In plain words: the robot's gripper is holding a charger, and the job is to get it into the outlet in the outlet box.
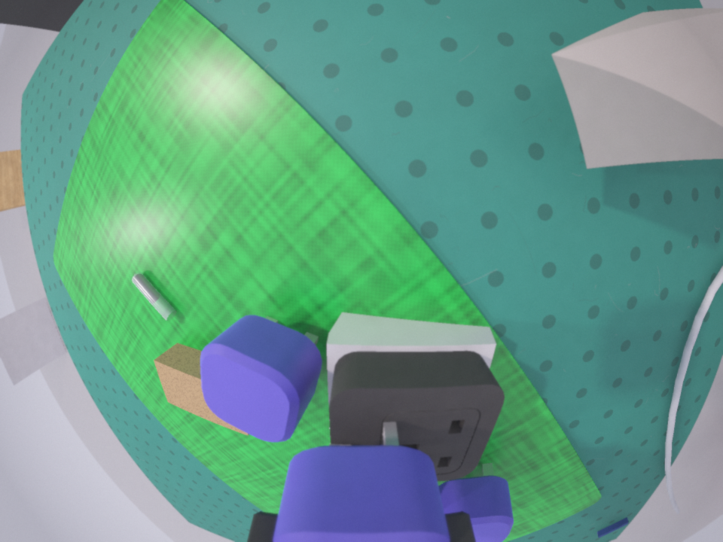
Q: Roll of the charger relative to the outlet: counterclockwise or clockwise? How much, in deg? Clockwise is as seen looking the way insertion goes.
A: 2° counterclockwise

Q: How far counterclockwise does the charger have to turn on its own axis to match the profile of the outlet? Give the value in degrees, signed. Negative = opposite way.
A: -2

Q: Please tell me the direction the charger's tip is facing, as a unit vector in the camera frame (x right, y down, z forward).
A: [0.00, -0.30, 0.95]

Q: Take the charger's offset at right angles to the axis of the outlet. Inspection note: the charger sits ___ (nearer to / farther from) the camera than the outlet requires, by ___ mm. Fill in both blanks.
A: Nearer to, 7 mm

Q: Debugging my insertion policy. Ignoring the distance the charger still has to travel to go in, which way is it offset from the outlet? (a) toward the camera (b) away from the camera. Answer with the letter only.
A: a

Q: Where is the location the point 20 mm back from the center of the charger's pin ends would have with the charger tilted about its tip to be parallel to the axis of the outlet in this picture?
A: (361, 492)

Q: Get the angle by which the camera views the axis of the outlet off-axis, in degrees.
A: 53

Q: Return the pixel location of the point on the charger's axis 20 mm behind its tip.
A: (361, 492)

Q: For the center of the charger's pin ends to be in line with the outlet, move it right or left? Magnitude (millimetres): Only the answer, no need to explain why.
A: 24 mm right

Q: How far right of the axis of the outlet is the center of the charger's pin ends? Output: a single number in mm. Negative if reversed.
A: -24

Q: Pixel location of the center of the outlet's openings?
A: (426, 447)

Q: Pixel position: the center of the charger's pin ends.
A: (361, 447)

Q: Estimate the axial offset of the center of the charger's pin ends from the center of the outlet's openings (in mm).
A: 1
